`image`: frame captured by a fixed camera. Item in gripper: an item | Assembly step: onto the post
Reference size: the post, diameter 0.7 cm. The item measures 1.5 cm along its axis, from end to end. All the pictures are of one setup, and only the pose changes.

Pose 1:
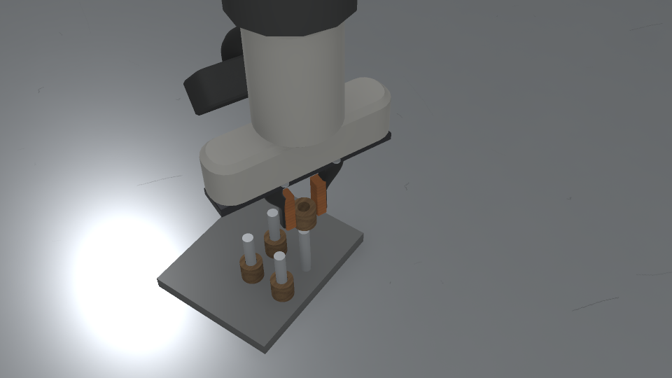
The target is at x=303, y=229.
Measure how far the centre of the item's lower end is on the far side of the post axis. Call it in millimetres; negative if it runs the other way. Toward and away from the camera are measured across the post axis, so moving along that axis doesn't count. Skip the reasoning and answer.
-1

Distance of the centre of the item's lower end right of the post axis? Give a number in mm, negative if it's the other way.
1

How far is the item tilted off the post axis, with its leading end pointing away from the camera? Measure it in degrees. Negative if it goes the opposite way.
3

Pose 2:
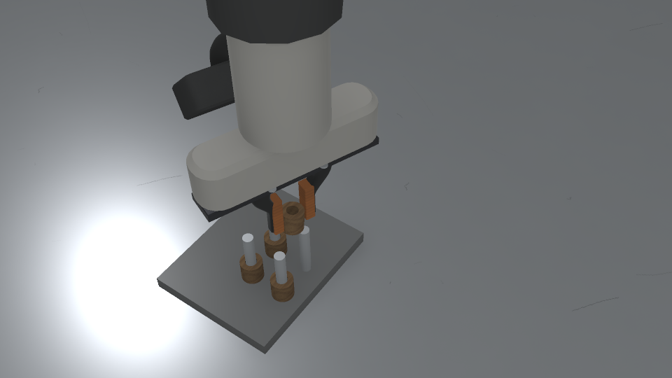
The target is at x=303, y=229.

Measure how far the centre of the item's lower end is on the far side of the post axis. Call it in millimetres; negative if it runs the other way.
-2

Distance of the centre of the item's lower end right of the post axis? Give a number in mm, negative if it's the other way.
-7

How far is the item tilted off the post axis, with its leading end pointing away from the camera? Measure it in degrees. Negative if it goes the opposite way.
-2

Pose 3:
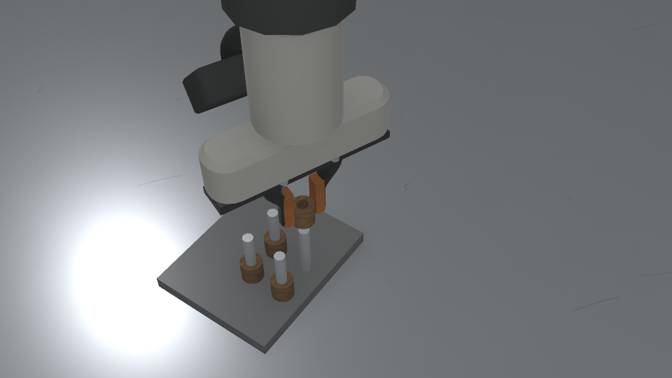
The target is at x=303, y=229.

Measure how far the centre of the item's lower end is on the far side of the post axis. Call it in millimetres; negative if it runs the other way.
0

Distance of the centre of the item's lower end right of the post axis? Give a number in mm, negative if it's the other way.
0

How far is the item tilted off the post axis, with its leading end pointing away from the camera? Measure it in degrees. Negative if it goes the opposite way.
0

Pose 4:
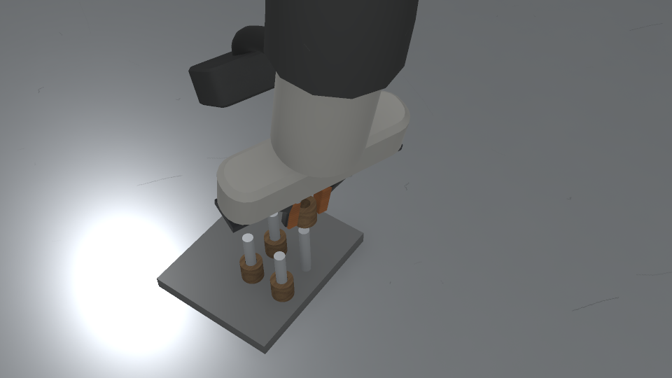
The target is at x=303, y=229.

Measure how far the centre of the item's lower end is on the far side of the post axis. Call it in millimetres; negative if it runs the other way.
-2

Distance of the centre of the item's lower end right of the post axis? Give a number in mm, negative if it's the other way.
1

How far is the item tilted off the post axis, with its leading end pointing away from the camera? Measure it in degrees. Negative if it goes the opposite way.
0

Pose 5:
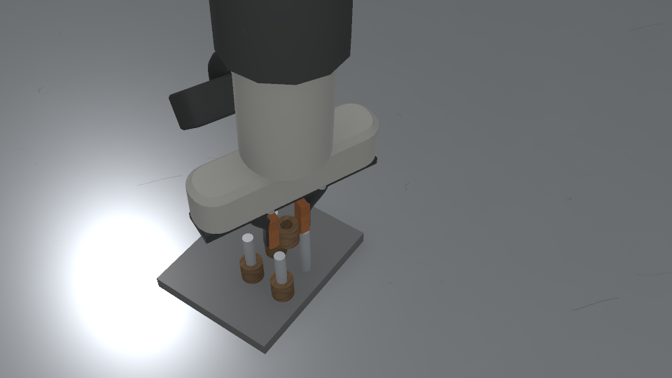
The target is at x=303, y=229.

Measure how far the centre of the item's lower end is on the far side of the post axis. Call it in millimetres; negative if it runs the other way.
-7

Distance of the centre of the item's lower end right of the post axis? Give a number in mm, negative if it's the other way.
-10

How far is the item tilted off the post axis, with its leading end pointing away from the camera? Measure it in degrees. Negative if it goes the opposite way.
0

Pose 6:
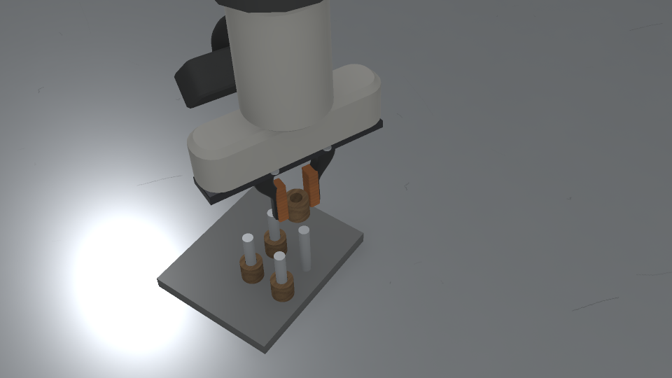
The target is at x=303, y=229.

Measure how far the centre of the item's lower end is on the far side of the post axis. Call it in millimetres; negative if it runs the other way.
-1

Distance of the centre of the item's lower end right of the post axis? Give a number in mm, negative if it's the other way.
-3

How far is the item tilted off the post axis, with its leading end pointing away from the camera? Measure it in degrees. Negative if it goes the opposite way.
1

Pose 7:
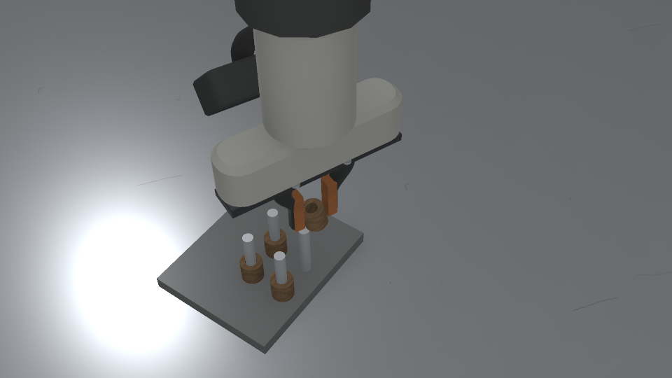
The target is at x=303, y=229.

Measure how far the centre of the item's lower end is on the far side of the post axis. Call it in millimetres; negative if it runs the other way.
-2

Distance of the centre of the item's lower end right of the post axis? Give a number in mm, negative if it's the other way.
8

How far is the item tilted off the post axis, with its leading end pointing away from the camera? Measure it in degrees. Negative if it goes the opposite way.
5

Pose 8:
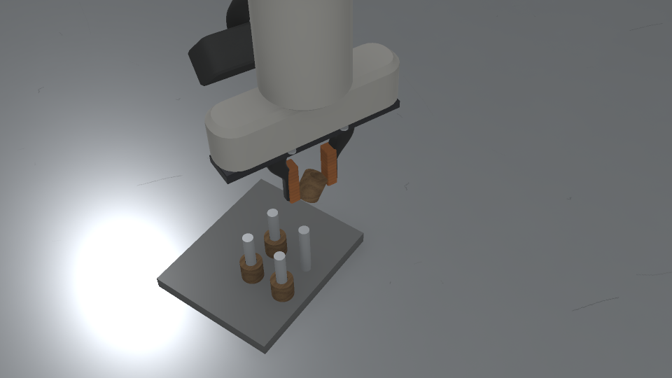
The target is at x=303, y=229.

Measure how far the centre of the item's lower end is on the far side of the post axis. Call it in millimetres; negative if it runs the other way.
3

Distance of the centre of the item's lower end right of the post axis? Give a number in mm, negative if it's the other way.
3

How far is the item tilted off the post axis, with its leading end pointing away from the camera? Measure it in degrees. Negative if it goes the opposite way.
-17
